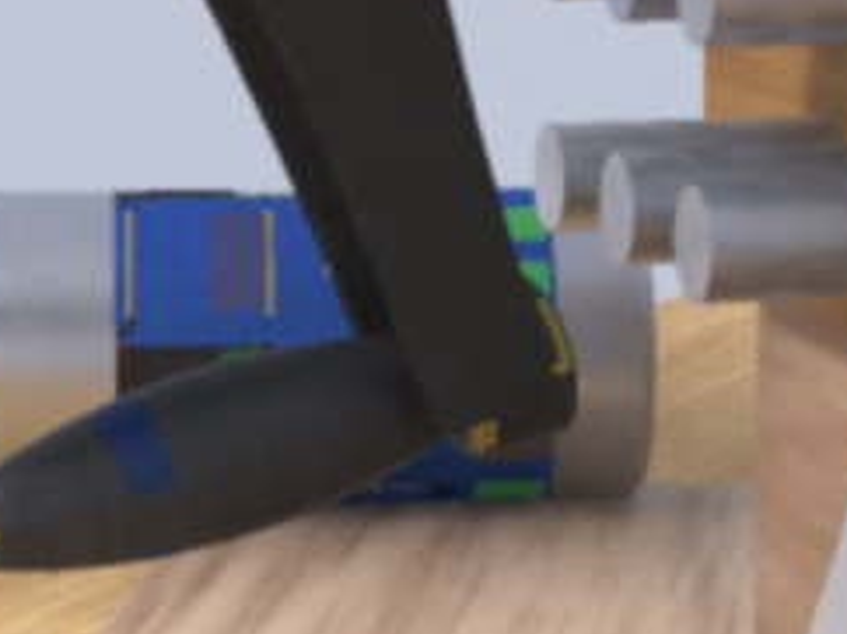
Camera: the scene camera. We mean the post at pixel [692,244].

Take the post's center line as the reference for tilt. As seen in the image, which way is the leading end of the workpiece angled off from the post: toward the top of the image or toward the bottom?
top
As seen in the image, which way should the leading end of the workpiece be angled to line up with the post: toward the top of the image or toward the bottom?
bottom
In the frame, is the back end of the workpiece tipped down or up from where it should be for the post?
down
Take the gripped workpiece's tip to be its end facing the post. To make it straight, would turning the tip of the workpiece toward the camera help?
Yes
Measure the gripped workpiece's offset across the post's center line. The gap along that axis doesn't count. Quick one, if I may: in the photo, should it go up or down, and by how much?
Up, 9.8 mm
